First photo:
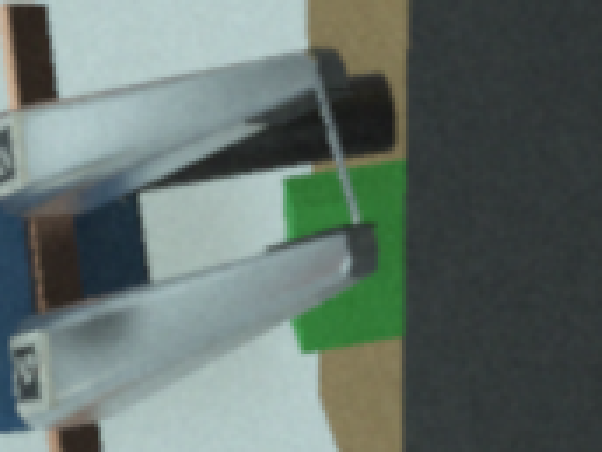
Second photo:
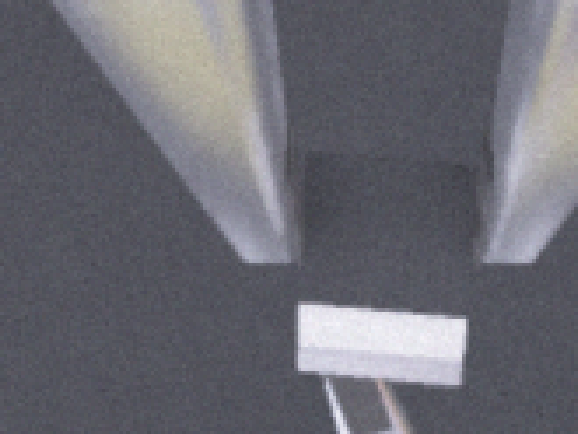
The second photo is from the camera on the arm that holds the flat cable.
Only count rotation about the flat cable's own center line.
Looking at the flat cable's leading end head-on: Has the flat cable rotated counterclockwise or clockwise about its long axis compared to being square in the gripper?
Counterclockwise

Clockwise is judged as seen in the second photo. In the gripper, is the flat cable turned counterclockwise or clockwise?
Clockwise

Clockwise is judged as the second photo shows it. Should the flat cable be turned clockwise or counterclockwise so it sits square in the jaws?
Counterclockwise
